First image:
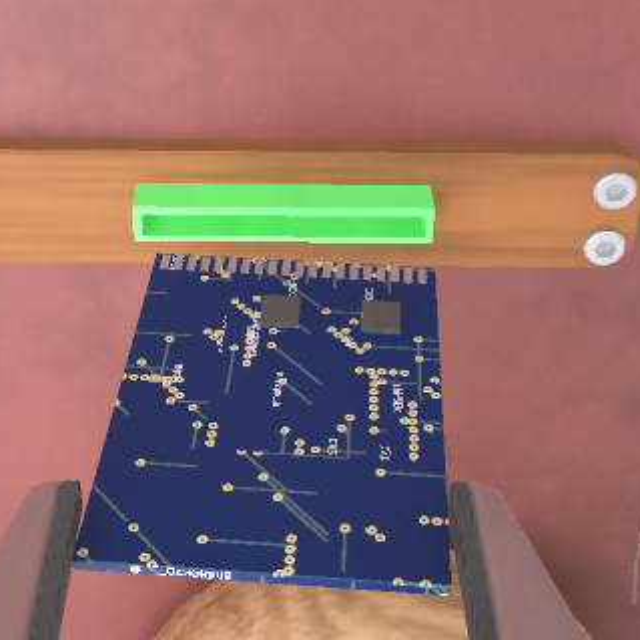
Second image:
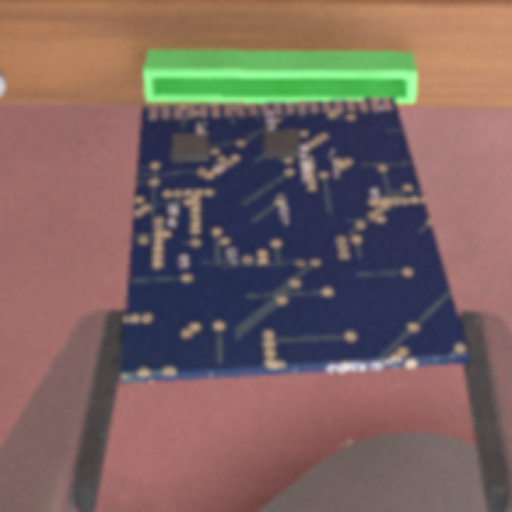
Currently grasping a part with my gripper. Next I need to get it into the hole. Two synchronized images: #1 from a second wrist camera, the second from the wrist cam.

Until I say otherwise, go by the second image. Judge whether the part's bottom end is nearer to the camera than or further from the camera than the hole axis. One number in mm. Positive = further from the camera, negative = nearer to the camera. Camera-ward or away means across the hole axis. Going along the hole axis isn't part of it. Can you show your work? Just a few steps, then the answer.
The second image: leading end at (269, 105), hole at (280, 87)
The first image: leading end at (295, 264), hole at (283, 226)
Let g be the gap along the axis, d the offset away from the second image's camera, and s the offset to the right in the second image
s ≈ -1.7 mm
In the second image it looks 2.9 mm out along the axis: 0.53 g + 0.85 d + 0.01 s = 2.9
In the first image it looks 5.6 mm out along the axis: 0.57 g - 0.82 d - 0.05 s = 5.6
Solving: g = 7.7 mm, d = -1.4 mm
=> -1.4
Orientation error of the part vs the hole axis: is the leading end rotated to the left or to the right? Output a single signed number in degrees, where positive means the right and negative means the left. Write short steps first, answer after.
Leading end at (269, 105)
50 mm back along its center line: (292, 323)
If it were straight, that would be at (259, 323)
The difference has a component of 32.8 px to the right
At about 8.02 px/mm, that's 32.8 / 8.02 = 4.1 mm
Its rear end leans asin(4.1 / 50) = 5° that way, so its leading end points to the left
=> -5
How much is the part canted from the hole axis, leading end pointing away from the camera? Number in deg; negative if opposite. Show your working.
If it were straight, the part would be seen about 33° from end-on
It's seen about 33° from end-on
Its rear end leans 33 - 33 = 0°
=> 0
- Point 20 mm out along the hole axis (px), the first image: (284, 308)
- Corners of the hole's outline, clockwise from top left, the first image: (140, 214), (426, 216), (424, 237), (141, 235)
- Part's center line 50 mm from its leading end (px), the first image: (266, 524)
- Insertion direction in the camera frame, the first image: [-0.01, -0.52, 0.85]
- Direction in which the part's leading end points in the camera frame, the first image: [0.08, -0.52, 0.85]
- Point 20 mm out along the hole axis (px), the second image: (278, 155)
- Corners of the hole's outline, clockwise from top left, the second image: (151, 76), (409, 78), (408, 98), (152, 96)
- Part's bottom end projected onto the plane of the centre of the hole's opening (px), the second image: (270, 80)
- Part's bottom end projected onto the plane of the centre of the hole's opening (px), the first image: (294, 234)
